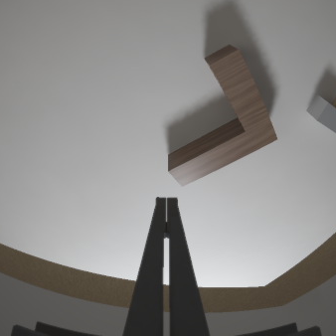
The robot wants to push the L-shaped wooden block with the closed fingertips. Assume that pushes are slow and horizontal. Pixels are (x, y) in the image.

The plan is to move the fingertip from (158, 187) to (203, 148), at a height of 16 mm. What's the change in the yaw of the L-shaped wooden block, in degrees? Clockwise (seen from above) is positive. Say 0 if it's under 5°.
0
